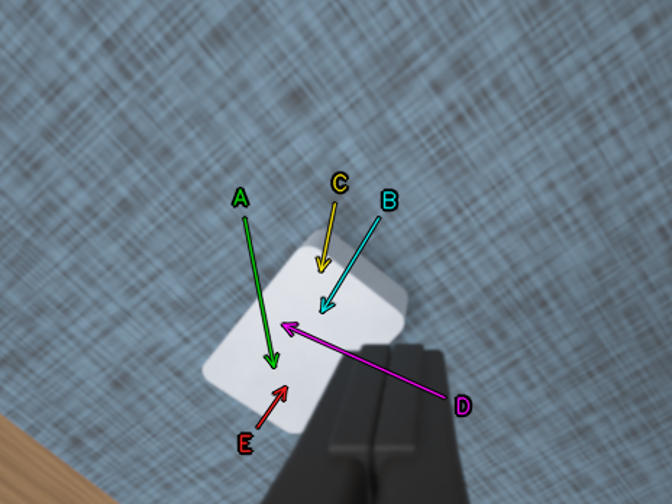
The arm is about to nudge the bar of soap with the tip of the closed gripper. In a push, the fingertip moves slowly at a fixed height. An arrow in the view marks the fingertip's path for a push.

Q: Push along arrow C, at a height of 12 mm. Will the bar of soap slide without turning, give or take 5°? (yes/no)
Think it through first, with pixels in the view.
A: The push goes from [335, 203] to [321, 270].
In the view, it goes mostly down.
The center of mass is at [308, 334].
The push's line passes through the center of mass.
Pushing down, through the center of mass, slides it with almost no turn.
Answer: yes
